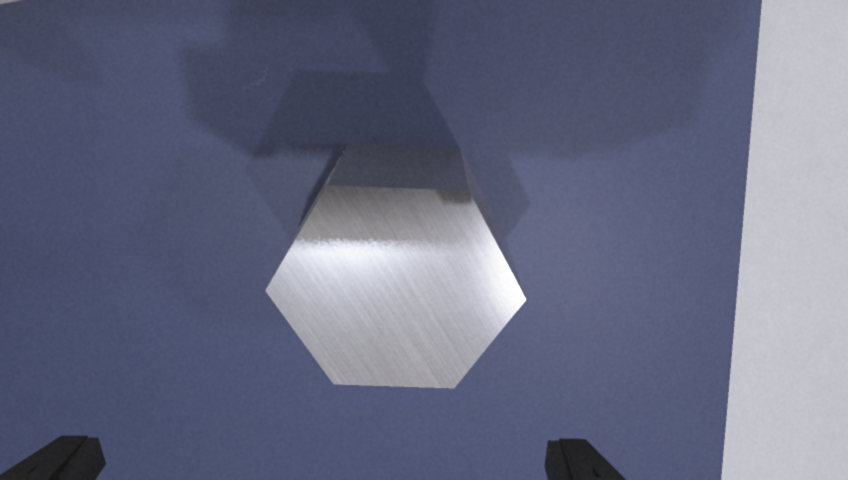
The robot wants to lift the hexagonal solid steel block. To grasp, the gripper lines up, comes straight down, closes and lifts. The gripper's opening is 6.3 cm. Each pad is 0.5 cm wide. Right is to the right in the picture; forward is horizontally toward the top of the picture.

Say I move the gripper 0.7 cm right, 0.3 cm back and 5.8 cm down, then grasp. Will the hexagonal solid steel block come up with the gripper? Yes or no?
Yes
